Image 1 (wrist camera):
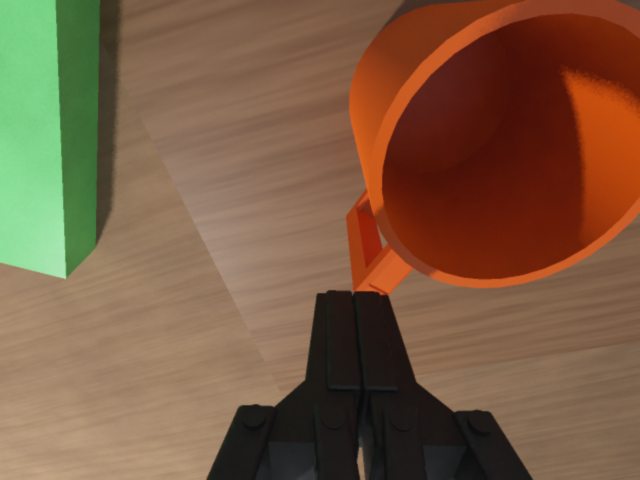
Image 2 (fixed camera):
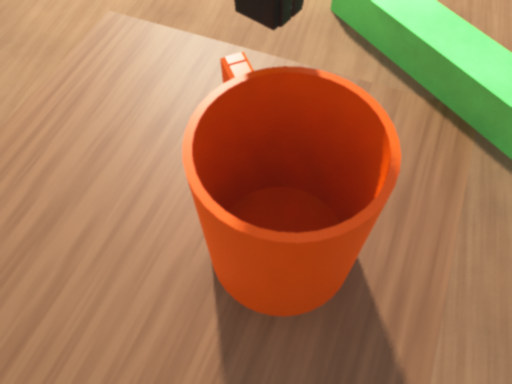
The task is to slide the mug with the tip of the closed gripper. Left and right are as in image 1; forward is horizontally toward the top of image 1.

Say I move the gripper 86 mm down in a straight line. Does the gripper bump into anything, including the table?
Yes
